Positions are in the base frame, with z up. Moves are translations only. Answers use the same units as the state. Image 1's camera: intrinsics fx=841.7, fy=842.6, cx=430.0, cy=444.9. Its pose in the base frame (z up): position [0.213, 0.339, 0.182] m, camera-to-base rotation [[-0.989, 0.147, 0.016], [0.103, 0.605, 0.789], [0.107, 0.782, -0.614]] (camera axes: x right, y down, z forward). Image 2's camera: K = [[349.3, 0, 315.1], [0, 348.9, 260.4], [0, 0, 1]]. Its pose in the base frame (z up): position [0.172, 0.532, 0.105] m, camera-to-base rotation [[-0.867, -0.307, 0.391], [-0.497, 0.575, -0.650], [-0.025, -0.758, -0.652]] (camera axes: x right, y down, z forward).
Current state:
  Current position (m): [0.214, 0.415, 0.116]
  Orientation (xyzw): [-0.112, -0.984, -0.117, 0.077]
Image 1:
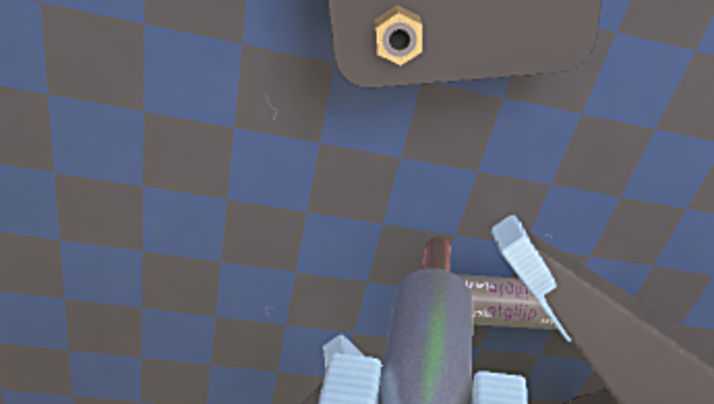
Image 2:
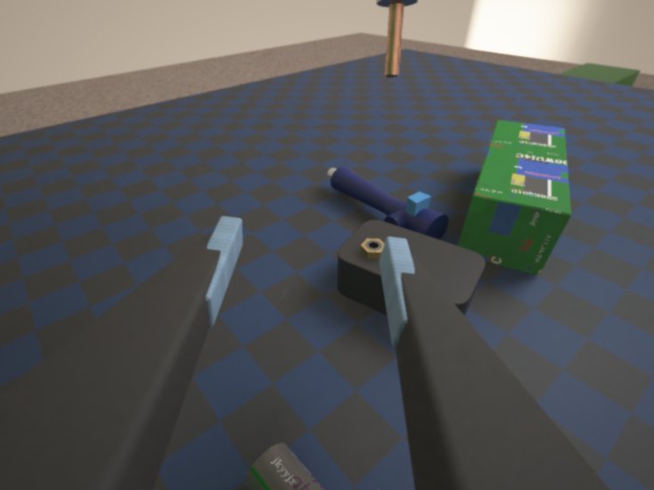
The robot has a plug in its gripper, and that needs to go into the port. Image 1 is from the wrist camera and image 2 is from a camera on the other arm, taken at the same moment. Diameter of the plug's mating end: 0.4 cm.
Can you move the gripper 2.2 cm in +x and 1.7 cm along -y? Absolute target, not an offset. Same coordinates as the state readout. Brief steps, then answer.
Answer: Now at [0.214, 0.415, 0.116]
Move by [0.022, -0.017, 0.000]
x: 0.214 + 0.022 = 0.236
y: 0.415 - 0.017 = 0.398
z: 0.116 + 0.000 = 0.116
Answer: [0.236, 0.398, 0.116]
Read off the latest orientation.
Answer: [-0.112, -0.984, -0.117, 0.077]
